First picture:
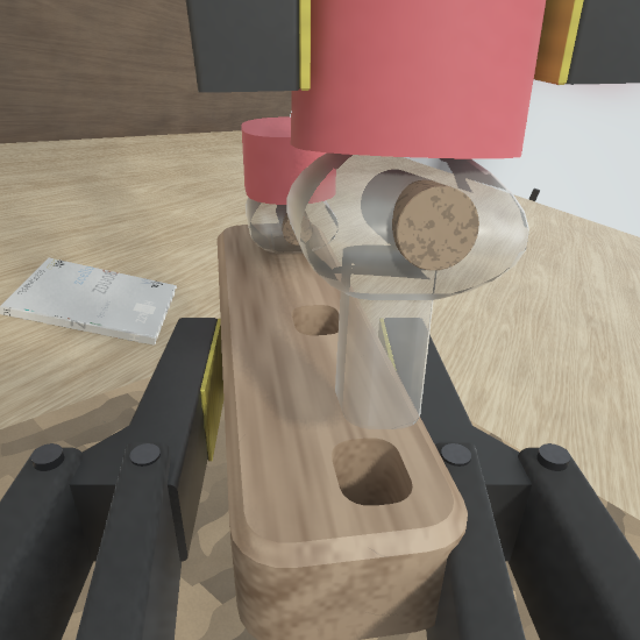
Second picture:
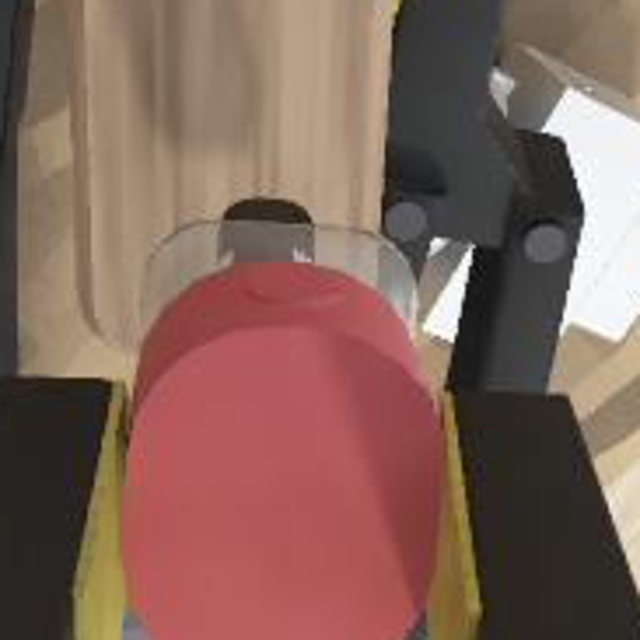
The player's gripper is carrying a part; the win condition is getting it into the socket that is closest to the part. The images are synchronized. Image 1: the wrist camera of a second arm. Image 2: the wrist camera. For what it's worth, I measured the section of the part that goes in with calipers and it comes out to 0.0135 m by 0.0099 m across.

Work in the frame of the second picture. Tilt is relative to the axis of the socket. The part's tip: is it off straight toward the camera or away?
Away, by 8.3°.
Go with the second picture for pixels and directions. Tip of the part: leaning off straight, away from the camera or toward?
Away
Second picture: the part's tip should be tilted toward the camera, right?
yes
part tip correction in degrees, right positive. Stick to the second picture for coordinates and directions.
2.8
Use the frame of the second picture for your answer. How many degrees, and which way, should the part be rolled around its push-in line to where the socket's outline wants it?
2.7° counterclockwise.
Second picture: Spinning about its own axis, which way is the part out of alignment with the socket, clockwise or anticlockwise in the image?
It's out clockwise.
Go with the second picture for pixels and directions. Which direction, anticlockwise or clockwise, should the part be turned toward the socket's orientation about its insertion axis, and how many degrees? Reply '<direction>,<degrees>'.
anticlockwise,2.7
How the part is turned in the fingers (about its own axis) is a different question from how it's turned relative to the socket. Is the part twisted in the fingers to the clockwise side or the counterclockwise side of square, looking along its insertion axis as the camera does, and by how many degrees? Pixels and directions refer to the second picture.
the clockwise side, 2.5 degrees
